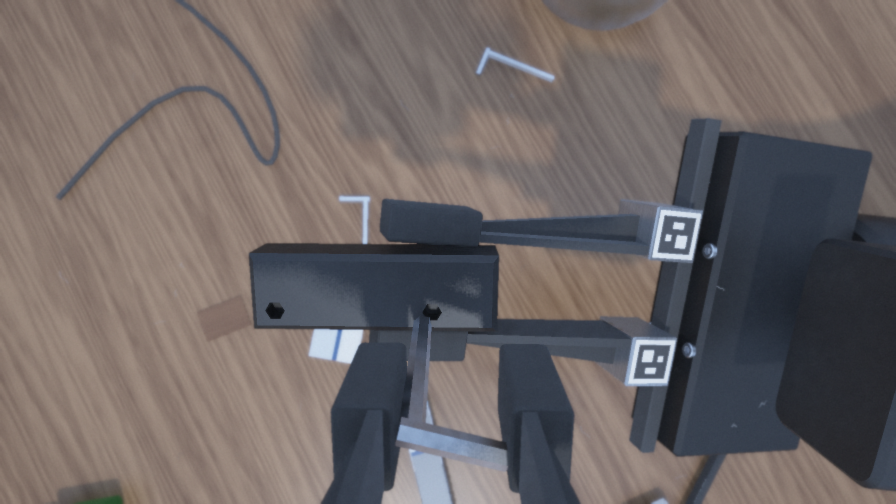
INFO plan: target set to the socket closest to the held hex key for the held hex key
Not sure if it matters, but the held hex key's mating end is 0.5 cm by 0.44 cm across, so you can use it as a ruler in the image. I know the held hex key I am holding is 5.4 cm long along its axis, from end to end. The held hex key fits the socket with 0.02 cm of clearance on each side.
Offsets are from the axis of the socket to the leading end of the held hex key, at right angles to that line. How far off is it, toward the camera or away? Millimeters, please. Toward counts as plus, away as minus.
-3.3 mm
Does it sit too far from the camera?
Yes.
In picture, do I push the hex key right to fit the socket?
Yes
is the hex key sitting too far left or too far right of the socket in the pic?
too far left
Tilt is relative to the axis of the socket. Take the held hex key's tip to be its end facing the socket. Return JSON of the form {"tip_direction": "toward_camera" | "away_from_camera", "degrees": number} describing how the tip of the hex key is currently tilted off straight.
{"tip_direction": "toward_camera", "degrees": 3}
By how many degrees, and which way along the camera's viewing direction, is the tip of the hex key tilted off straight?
3° toward the camera
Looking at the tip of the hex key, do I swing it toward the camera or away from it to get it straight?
Away
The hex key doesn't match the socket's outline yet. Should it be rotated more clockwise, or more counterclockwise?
It should be rotated more counterclockwise.
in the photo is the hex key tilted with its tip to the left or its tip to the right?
left
